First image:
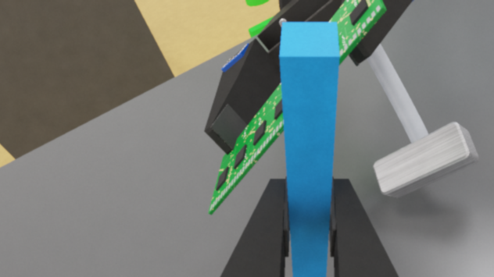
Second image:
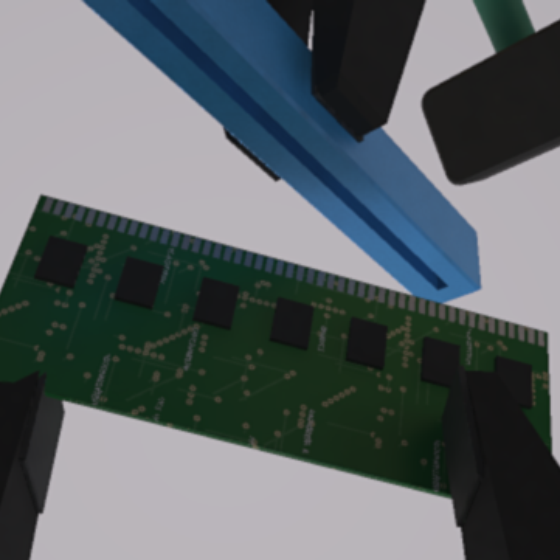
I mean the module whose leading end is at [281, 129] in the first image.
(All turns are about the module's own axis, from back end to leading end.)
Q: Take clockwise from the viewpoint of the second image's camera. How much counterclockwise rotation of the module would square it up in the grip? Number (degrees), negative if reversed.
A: 12

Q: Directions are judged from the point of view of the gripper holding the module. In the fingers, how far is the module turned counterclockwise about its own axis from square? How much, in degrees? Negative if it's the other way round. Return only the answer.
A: -12

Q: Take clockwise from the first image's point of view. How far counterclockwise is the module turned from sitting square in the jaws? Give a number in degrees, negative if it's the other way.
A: 12

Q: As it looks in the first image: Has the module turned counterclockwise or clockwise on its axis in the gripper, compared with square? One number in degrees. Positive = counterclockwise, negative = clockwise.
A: 12
